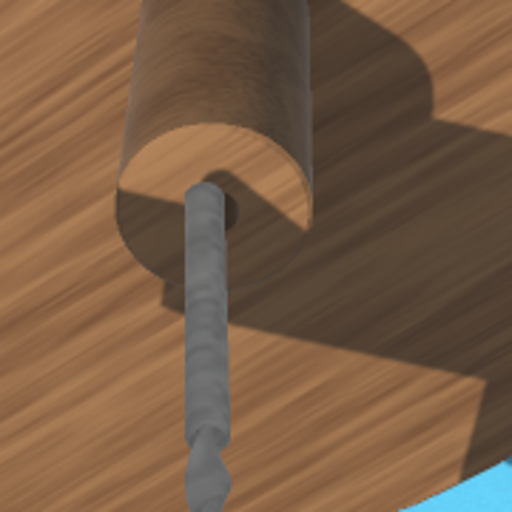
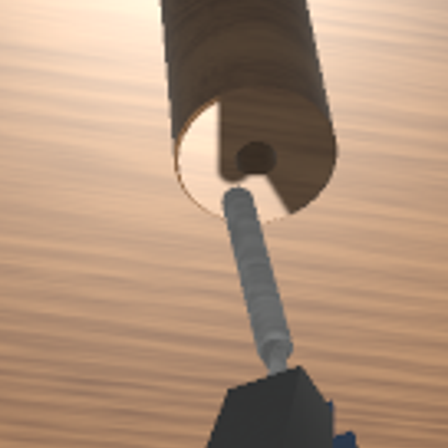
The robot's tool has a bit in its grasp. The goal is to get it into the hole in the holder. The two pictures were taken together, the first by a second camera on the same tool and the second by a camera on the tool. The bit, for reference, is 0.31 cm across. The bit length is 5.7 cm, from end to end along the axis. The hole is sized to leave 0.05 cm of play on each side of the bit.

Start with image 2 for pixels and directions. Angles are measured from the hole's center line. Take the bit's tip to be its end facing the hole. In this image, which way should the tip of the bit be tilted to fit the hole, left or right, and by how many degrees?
Right, 4 degrees
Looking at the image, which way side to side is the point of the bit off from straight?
Left
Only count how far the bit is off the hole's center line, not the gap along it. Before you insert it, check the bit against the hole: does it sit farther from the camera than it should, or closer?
Farther
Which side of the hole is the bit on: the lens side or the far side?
the far side
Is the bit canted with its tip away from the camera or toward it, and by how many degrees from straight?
Tip away from the camera, 6°
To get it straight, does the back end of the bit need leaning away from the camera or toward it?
Away from the camera
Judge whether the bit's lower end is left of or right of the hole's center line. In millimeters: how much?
Left, 2.4 mm
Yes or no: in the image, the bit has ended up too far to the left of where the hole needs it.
Yes
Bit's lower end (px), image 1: (204, 195)
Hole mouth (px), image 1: (213, 212)
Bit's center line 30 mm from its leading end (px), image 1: (208, 488)
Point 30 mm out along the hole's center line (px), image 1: (199, 464)
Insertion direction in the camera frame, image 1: [0.01, -0.38, 0.92]
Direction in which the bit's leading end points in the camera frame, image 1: [-0.03, -0.48, 0.88]
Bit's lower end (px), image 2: (237, 199)
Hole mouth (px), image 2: (256, 159)
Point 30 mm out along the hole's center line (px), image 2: (286, 364)
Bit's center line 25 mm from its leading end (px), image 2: (274, 345)
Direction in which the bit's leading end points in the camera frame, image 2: [-0.15, -0.60, 0.79]
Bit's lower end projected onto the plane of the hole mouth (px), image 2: (235, 183)
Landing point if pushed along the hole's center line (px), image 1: (205, 176)
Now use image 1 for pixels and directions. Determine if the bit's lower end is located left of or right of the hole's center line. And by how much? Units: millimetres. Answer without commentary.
Left, 0.8 mm
